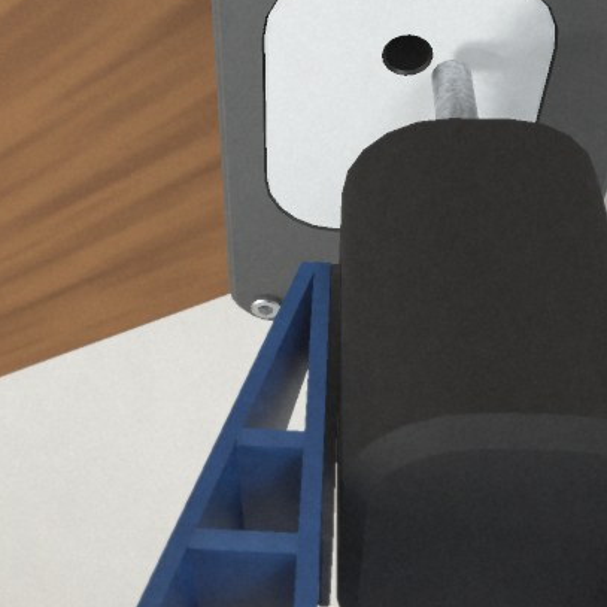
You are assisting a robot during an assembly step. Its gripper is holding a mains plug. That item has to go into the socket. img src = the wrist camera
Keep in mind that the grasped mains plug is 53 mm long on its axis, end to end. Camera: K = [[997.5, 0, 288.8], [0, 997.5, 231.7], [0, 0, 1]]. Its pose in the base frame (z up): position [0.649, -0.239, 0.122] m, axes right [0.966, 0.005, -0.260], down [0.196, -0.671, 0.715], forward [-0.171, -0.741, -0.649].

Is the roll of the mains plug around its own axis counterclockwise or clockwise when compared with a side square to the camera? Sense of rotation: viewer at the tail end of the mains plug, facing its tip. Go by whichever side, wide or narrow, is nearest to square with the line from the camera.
clockwise
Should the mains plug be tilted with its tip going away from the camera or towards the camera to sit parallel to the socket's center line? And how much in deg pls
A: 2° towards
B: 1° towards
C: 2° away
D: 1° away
A
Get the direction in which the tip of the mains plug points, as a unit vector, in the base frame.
[-0.23, -0.04, -0.97]
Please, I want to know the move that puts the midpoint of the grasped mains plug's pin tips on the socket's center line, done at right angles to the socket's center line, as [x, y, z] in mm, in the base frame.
[-4.7, -0.3, 1.0]
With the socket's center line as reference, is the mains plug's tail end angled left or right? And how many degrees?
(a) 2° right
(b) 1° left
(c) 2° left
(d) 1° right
a
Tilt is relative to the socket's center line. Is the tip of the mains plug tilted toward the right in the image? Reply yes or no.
no
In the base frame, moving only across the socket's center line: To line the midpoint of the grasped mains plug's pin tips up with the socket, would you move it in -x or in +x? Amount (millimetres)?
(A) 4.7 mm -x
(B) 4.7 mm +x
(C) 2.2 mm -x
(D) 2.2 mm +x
A
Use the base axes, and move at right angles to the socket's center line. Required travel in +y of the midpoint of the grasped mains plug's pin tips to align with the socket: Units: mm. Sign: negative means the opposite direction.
-0.3
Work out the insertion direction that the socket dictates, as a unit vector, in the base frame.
[-0.20, 0.00, -0.98]
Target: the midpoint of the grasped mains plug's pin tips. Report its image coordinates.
(442, 139)
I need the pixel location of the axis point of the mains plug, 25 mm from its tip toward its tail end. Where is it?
(461, 304)
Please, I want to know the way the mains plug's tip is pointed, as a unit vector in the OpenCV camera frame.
[0.03, -0.71, 0.70]
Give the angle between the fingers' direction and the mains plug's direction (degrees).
3
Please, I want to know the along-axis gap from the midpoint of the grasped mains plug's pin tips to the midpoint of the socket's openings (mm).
3.5
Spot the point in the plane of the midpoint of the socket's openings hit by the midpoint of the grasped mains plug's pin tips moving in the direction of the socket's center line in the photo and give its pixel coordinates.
(440, 119)
